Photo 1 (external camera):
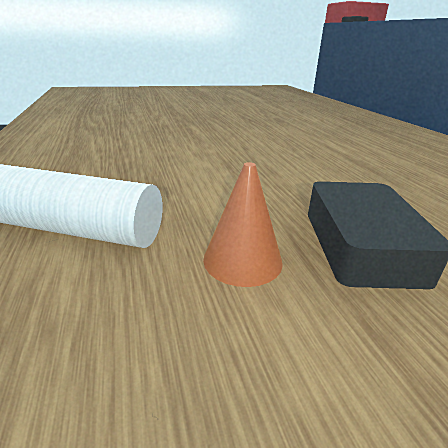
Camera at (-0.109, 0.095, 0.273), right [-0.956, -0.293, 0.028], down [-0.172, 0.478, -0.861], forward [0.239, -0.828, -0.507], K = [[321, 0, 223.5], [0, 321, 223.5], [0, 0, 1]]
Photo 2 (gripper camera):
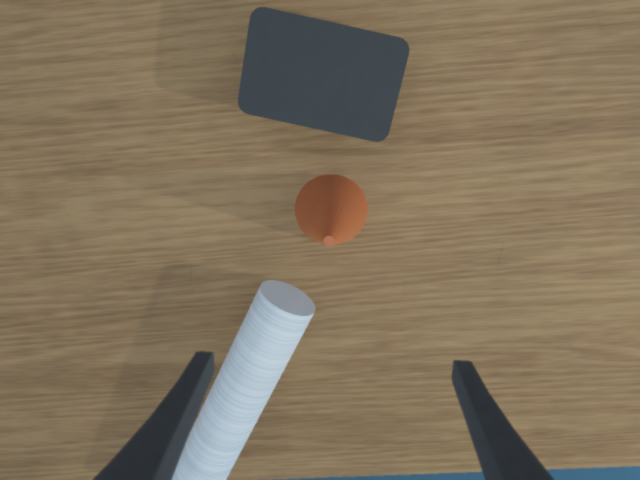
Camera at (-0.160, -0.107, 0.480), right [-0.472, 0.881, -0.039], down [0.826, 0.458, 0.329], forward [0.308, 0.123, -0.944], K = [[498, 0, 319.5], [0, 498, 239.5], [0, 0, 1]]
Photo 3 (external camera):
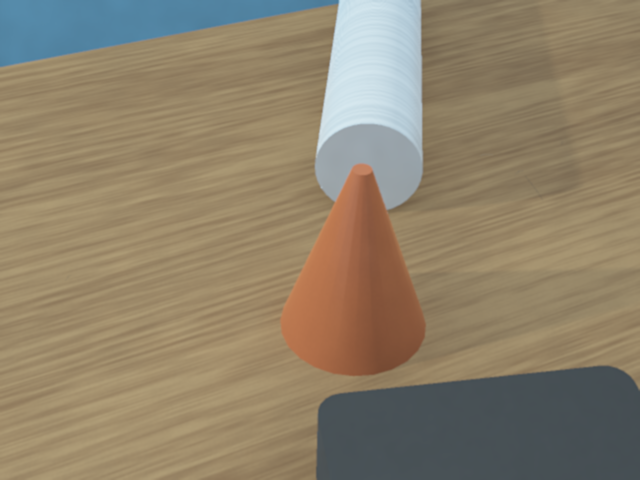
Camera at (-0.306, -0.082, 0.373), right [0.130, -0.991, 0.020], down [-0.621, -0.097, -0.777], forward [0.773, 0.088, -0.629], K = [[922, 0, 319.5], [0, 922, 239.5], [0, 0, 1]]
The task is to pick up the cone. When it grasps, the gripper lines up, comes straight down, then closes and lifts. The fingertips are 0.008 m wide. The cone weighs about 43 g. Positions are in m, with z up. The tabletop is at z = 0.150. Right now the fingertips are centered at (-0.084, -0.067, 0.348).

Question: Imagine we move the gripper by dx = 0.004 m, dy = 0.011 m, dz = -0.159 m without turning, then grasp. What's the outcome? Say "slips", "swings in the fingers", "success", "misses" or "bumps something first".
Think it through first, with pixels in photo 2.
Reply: Open fingertips: (290, 229) and (409, 232)
Their height above the table: 0.039 m
Way in: clear.
The fingers overlap it by 0.025 m from their tips.
Width at the pads: 0.022 m
Once gripped, the pads press on it about 20° from head-on.
Weight: about 43 g
Center of mass: (330, 217), 0.002 m horizontally from the middle of where it's gripped
The pads can hold that.
Answer: success

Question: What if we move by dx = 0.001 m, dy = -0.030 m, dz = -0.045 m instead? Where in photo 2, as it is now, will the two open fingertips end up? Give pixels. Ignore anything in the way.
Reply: (170, 264) and (359, 270)

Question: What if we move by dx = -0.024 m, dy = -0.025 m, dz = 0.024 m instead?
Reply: (137, 295) and (441, 304)

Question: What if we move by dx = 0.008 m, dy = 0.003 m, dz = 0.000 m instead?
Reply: (212, 384) and (446, 393)

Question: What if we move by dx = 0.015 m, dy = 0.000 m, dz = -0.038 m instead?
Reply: (221, 335) and (409, 341)

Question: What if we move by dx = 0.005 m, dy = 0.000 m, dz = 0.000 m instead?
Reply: (208, 371) and (444, 379)
